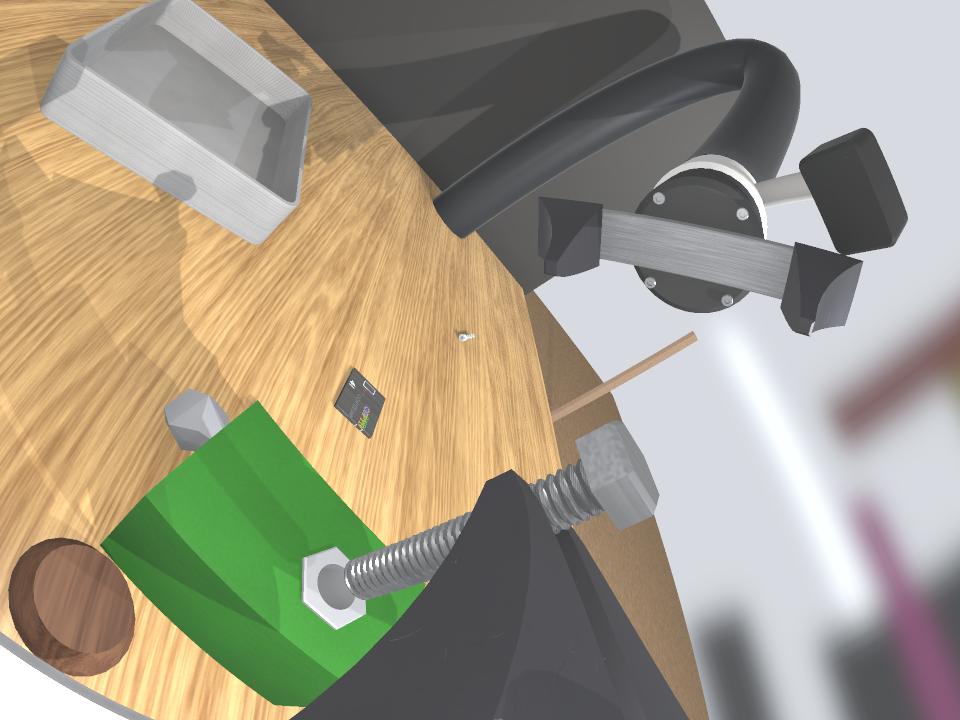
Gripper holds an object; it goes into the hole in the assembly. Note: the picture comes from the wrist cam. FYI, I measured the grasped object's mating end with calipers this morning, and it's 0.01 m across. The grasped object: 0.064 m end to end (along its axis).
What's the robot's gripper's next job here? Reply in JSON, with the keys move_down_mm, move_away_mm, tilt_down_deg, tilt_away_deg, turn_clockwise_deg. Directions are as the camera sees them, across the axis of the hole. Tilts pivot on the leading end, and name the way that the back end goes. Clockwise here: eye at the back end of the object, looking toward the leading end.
{"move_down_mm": 0.1, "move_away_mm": 0.1, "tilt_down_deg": 0, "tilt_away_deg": 0, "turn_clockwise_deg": 0}
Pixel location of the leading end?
(359, 579)
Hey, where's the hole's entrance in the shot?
(337, 586)
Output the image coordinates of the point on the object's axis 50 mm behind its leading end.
(561, 500)
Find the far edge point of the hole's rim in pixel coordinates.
(353, 581)
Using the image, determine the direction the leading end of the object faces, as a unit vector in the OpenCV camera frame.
[-0.79, 0.50, 0.35]
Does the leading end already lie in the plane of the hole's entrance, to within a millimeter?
no
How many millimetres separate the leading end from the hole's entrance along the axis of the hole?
8.5 mm
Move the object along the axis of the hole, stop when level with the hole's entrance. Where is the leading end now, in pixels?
(336, 586)
